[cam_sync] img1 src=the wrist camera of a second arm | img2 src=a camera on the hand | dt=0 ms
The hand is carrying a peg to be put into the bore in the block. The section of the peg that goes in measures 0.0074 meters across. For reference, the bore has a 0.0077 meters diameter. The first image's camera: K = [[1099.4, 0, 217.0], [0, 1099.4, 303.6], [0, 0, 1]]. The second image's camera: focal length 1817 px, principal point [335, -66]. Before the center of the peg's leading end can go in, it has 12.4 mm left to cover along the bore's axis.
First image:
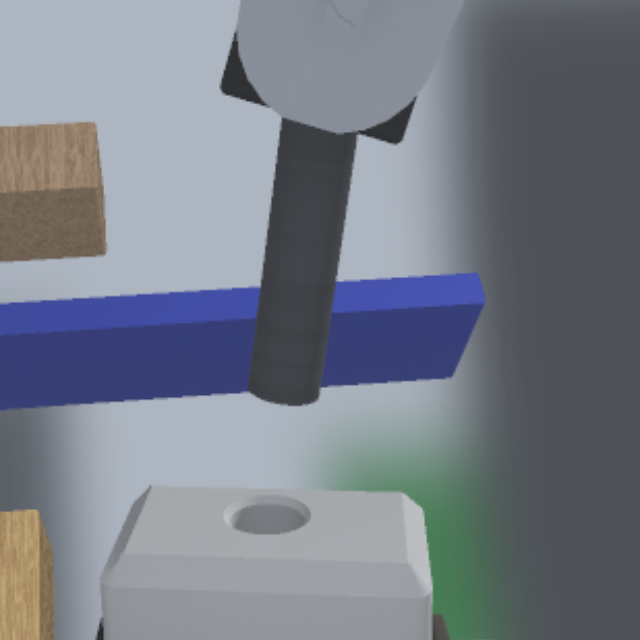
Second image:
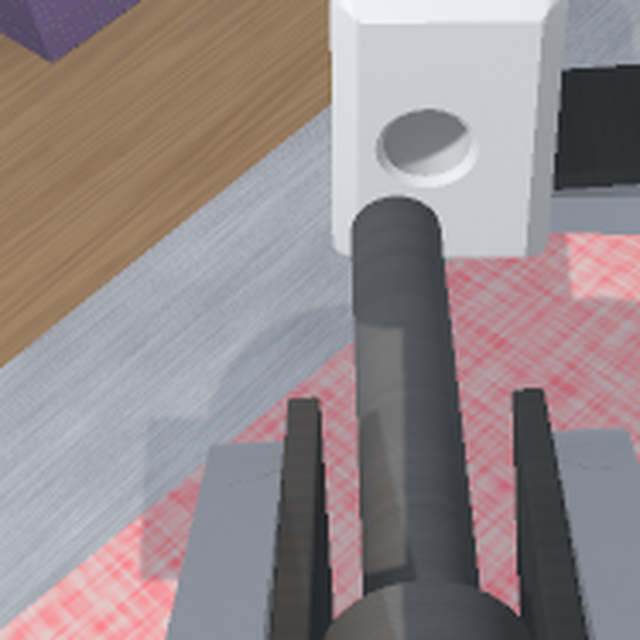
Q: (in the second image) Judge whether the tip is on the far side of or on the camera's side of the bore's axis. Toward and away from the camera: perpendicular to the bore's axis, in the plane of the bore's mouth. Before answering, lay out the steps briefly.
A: The second image: tip at [396, 233], bore at [427, 149]
The first image: tip at [283, 391], bore at [267, 514]
Let g be the gap along the axis, d the offset away from the second image's camera, and s the offset to the right in the second image
s ≈ -3.0 mm
In the second image it looks 6.7 mm out along the axis: 0.66 g + 0.75 d + 0.01 s = 6.7
In the first image it looks 12.4 mm out along the axis: 0.9 g + 0.01 d - 0.44 s = 12.4
Solving: g = 12.3 mm, d = -1.9 mm
=> Camera's side
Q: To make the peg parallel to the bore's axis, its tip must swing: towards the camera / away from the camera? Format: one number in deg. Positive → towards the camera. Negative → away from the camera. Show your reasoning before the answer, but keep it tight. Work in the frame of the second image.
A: If it were straight, the peg would be seen about 44° from end-on
It's seen about 36° from end-on
Its back end leans 44 - 36 = 8° towards the camera, so its tip points away from the camera
=> 8
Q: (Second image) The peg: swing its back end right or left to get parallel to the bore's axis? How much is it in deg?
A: 1° left
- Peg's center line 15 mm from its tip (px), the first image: [302, 251]
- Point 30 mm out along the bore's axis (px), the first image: [261, 230]
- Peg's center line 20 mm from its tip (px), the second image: [407, 396]
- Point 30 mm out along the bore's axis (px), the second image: [444, 414]
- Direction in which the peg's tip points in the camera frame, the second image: [-0.01, -0.44, 0.90]
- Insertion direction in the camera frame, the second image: [0.00, -0.56, 0.83]
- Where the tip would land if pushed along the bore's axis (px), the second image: [391, 134]
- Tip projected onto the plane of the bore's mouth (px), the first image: [285, 501]
